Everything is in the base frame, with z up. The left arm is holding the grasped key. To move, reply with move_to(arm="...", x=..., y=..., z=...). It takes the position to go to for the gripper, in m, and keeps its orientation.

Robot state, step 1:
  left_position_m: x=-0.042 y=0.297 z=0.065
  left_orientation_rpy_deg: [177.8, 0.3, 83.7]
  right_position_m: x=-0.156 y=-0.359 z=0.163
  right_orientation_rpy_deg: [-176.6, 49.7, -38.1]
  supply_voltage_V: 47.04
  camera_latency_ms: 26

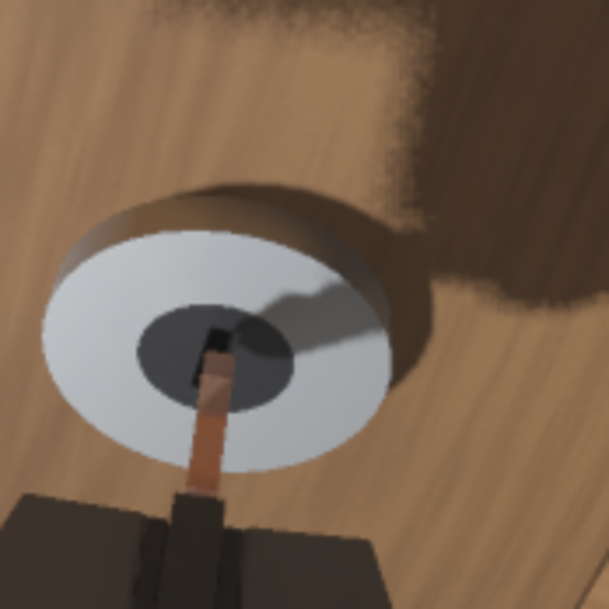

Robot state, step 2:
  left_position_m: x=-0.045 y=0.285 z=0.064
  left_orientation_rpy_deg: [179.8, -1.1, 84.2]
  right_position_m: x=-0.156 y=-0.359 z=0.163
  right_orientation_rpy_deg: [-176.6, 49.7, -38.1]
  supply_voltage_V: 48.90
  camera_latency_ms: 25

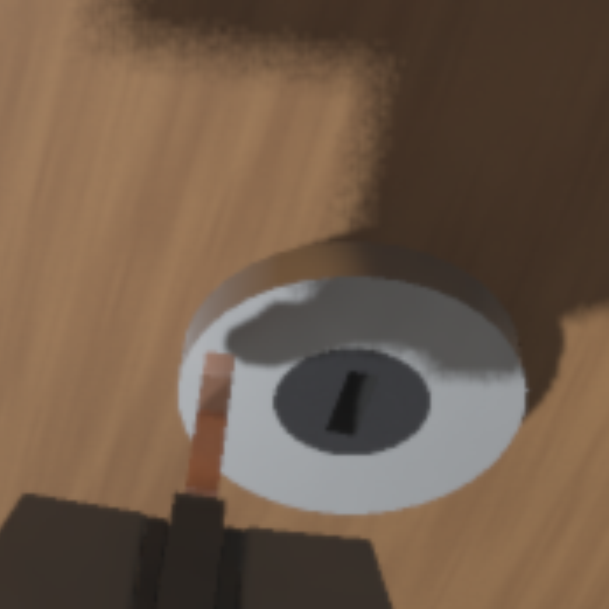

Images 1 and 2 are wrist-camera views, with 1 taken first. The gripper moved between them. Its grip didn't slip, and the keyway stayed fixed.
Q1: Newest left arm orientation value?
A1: [179.8, -1.1, 84.2]

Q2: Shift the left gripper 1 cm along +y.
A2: move_to(arm="left", x=-0.045, y=0.295, z=0.064)
